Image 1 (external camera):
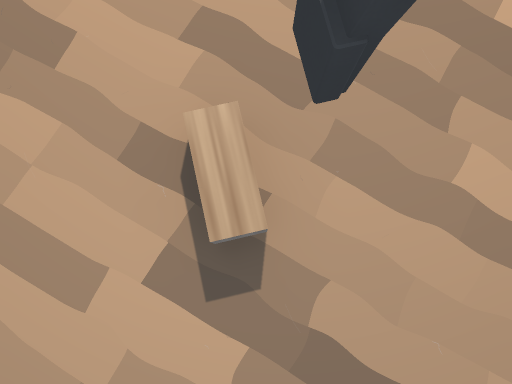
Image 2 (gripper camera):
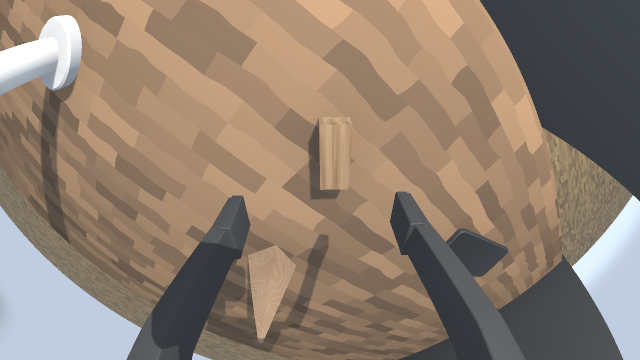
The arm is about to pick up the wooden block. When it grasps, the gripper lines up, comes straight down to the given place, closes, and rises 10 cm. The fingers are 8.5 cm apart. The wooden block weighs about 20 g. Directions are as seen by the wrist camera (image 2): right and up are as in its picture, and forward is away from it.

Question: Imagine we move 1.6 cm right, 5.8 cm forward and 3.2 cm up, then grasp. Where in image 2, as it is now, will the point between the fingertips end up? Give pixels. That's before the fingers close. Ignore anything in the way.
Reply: (339, 162)

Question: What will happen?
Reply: The fingers miss it, and close on air.

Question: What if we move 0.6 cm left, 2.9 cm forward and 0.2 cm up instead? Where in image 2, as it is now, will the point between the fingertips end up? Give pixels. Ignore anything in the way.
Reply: (310, 202)

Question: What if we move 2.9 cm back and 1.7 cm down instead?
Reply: (319, 254)

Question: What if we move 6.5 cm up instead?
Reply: (319, 98)

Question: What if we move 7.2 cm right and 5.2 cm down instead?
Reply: (430, 285)
